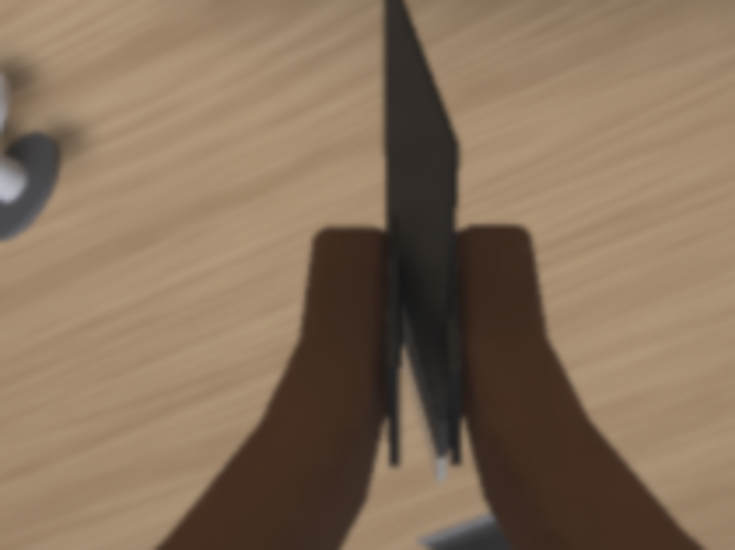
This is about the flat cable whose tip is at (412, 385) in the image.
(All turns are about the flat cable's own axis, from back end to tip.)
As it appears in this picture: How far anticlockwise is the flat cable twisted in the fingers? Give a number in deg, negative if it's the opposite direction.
14
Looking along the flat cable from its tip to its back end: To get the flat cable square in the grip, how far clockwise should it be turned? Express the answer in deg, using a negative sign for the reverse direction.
-14
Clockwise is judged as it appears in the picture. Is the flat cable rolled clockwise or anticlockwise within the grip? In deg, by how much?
Anticlockwise, 14°
